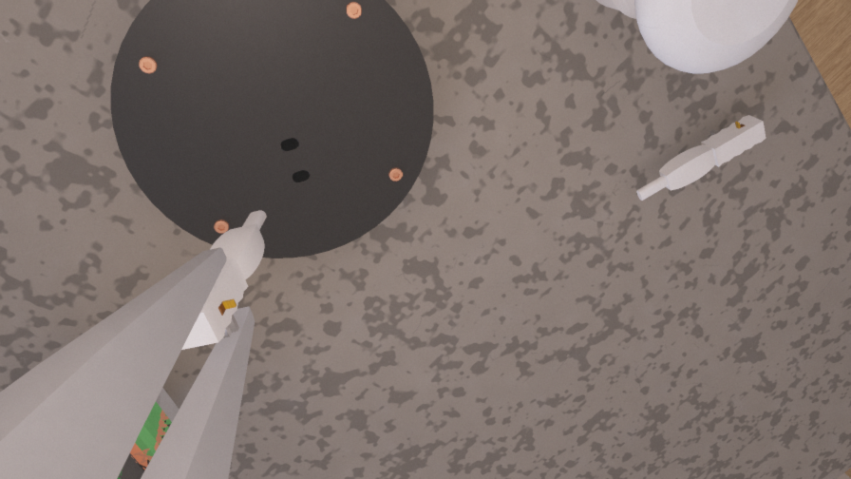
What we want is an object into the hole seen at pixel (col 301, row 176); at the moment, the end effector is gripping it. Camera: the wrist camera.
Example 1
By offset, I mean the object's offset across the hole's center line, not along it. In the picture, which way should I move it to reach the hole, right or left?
right

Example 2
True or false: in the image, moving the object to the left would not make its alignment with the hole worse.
False

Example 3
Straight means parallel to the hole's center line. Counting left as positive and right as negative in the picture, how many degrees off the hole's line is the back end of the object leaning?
14°

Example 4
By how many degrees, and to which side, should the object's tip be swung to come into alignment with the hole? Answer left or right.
14 degrees, left

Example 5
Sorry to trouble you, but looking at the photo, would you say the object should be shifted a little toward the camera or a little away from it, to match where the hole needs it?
away
